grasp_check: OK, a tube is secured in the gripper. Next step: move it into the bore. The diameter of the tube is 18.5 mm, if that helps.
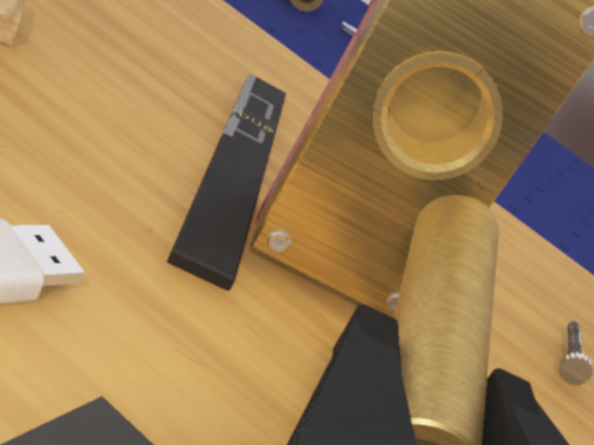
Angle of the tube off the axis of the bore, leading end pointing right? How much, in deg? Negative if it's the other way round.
9

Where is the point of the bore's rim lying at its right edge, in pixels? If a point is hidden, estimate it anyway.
(487, 110)

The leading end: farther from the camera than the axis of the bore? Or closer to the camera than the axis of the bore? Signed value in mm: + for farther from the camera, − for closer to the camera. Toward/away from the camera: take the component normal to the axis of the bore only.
23

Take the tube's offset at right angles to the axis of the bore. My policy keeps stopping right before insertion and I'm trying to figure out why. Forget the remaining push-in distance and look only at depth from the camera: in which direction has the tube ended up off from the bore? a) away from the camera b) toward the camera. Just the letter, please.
a

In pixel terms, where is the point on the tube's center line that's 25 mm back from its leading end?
(446, 298)

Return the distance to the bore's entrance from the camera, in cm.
18.4 cm

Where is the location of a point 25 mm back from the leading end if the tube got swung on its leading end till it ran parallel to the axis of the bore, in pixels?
(464, 286)

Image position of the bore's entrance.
(437, 119)

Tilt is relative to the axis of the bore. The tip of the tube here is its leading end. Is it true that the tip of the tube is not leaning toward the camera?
No

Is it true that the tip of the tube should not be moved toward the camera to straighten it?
Yes

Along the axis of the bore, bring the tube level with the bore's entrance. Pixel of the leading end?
(454, 213)

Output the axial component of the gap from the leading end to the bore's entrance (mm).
10

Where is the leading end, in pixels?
(456, 231)

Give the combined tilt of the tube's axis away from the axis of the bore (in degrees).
10
